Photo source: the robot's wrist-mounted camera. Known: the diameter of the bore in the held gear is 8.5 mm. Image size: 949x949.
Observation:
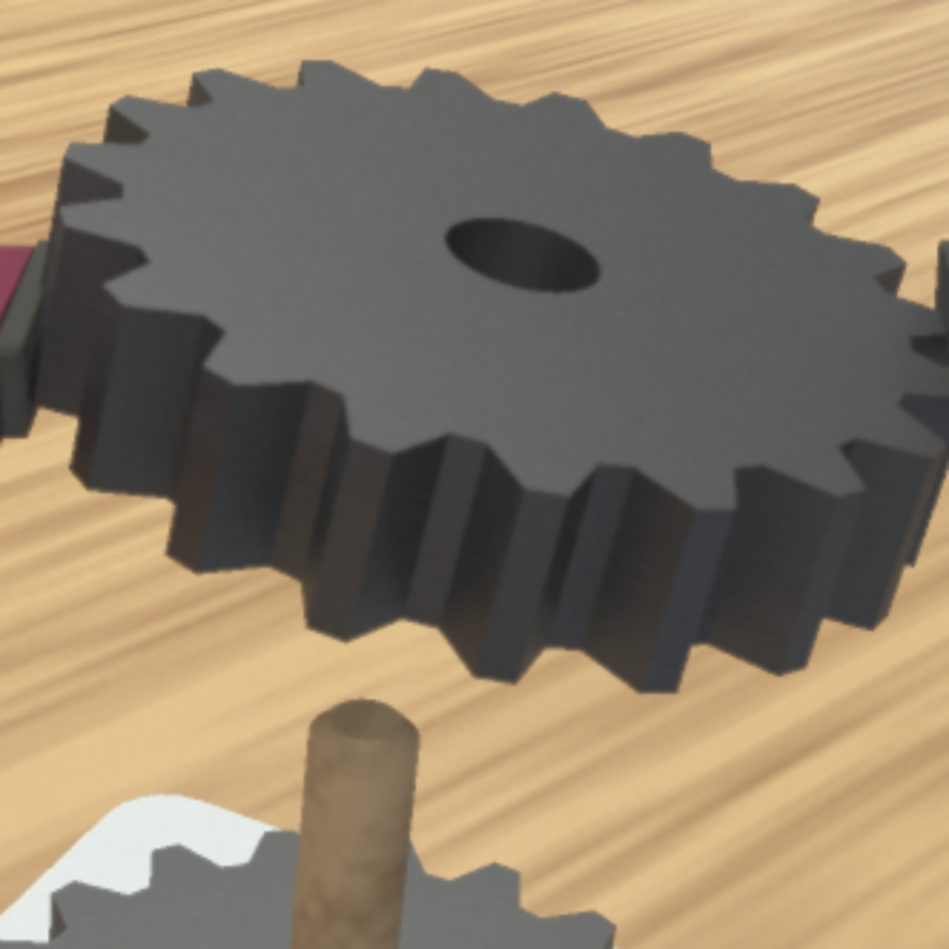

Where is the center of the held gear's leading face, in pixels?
(479, 422)
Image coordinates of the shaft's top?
(365, 719)
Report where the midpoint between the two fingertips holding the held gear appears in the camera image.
(501, 280)
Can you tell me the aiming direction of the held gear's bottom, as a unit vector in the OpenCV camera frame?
[-0.23, 0.88, 0.42]
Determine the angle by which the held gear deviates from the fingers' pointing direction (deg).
87 degrees
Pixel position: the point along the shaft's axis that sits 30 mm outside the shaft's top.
(411, 238)
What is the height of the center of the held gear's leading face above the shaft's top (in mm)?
19.3 mm
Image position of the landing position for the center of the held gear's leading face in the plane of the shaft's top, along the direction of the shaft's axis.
(446, 720)
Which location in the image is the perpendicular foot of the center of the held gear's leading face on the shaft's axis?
(394, 419)
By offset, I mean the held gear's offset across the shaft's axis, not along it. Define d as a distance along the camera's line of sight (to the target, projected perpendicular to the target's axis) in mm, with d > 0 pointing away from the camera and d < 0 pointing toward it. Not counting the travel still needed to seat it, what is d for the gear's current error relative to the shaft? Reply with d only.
0.7
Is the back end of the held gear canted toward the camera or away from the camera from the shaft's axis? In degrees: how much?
Toward, 1 degree
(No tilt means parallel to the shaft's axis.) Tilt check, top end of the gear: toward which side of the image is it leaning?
Right
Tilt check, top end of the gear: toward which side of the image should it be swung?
Left
